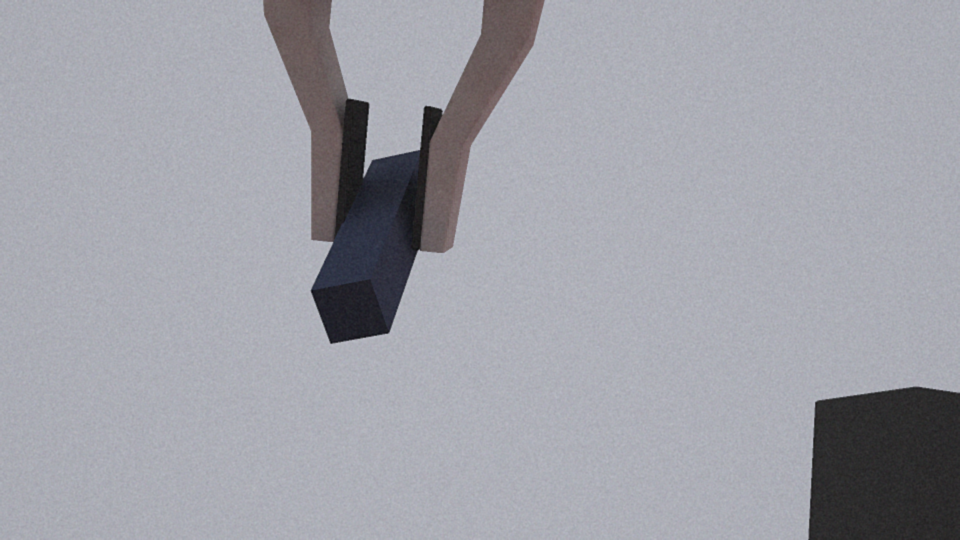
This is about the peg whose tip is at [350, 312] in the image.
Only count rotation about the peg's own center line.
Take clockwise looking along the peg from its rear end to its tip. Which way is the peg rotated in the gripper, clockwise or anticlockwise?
clockwise

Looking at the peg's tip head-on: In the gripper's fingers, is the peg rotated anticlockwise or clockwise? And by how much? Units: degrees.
18° anticlockwise

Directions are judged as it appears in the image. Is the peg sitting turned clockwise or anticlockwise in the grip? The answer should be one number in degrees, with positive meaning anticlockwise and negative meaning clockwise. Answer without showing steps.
18

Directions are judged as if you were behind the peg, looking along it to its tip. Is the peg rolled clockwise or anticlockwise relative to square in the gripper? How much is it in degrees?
18° clockwise
